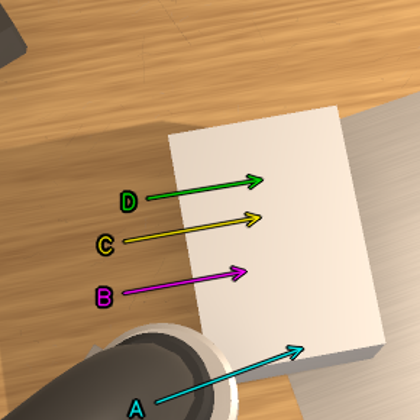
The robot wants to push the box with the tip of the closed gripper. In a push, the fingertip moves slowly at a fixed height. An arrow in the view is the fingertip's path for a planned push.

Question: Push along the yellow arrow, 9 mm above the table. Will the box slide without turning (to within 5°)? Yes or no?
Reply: No
